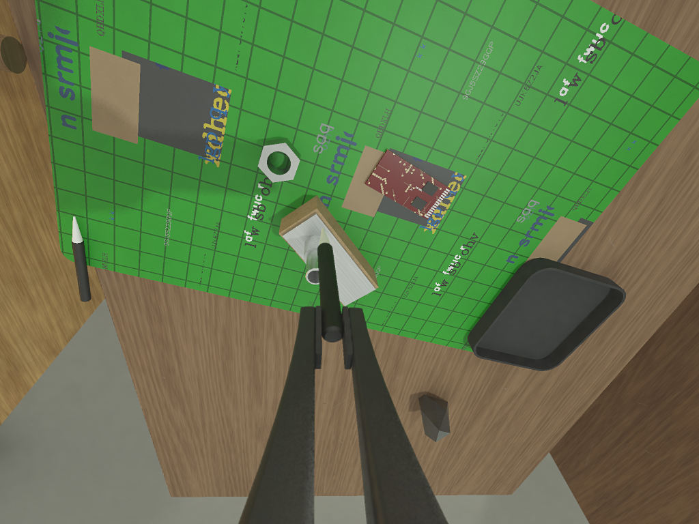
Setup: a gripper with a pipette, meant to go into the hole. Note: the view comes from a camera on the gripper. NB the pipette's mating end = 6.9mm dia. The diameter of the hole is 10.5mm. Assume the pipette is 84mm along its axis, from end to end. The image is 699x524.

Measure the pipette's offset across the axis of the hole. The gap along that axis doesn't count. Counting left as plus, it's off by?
-5 mm

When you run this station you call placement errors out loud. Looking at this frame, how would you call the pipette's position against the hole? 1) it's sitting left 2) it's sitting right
2

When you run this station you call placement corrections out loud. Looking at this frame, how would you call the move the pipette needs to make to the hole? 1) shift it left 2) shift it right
1

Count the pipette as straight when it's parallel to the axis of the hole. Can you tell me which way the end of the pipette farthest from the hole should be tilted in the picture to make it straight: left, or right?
Left

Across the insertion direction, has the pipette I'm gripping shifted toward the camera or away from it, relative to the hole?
It has shifted toward the camera.

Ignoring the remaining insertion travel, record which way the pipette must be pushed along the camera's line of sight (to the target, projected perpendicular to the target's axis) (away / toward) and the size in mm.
Away, 41 mm

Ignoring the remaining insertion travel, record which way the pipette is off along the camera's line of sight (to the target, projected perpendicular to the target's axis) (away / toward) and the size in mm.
Toward, 41 mm
